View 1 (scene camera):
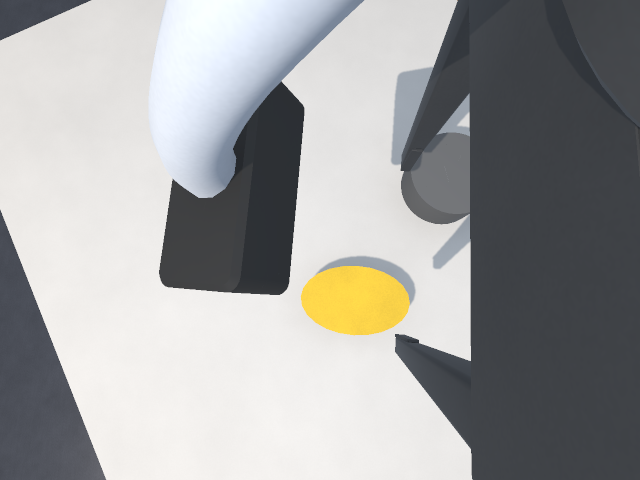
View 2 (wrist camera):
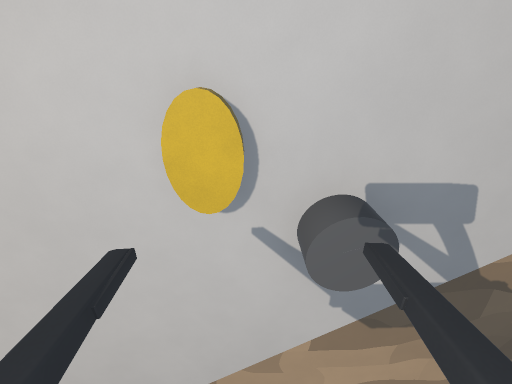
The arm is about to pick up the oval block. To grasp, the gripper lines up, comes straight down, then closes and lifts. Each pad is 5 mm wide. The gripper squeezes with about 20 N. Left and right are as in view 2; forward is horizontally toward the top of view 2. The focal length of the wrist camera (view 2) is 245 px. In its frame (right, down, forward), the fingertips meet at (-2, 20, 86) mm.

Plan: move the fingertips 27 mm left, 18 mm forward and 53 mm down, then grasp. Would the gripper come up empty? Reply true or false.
true

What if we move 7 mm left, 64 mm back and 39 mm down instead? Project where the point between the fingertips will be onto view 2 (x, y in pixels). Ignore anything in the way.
(239, 293)

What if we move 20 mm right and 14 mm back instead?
(303, 279)

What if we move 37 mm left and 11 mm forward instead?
(139, 224)

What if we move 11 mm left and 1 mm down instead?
(218, 248)

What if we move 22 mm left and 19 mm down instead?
(197, 221)

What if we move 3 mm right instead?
(259, 249)

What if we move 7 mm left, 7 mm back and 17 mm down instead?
(234, 237)
